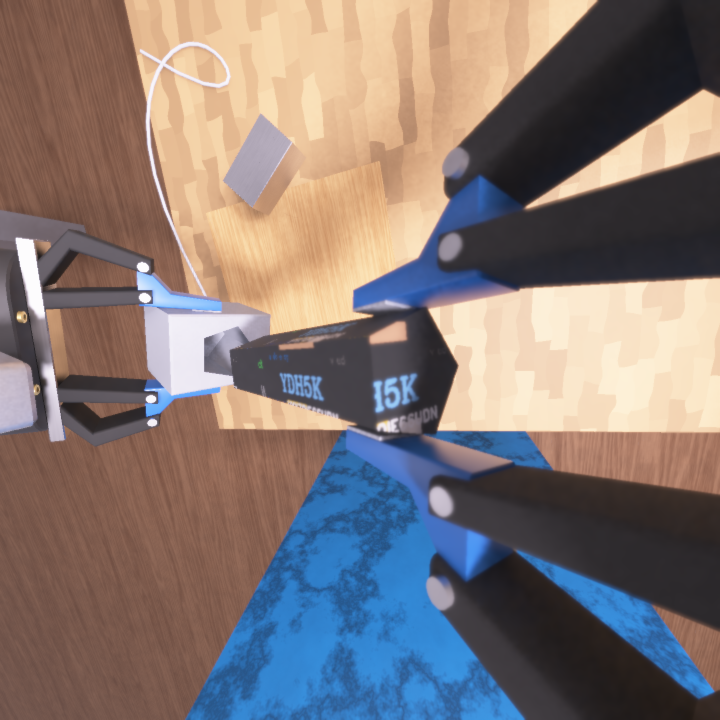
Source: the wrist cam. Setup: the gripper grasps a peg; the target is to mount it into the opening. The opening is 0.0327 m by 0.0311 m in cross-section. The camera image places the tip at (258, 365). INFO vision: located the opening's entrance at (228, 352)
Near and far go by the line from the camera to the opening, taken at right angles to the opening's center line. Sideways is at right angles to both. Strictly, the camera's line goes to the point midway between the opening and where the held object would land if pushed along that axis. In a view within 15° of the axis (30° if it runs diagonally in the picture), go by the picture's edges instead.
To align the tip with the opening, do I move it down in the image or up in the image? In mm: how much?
Down, 2.3 mm
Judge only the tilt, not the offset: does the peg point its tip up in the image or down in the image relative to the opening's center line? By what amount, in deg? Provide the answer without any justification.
Down, 8°
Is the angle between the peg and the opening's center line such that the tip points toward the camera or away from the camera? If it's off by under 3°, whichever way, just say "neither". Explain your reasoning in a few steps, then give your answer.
Tip at (258, 365)
50 mm back along its center line: (297, 367)
If it were straight, that would be at (315, 399)
The difference has a component of 26.9 px toward the camera
At about 1.65 px/mm, that's 26.9 / 1.65 = 16.3 mm
Its back end leans asin(16.3 / 50) = 19° that way, so its tip points away from the camera
So: Away
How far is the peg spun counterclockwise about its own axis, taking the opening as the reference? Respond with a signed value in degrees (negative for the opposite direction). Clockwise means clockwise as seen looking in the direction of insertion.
1
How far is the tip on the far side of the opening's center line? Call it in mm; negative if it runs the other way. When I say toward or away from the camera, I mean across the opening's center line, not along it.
2.9
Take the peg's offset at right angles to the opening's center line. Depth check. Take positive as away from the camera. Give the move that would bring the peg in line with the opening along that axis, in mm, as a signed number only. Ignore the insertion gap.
-2.9
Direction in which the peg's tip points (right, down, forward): [-0.61, 0.00, 0.79]
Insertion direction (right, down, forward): [-0.73, -0.29, 0.61]
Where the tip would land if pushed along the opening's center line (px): (234, 352)
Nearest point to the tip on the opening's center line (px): (251, 367)
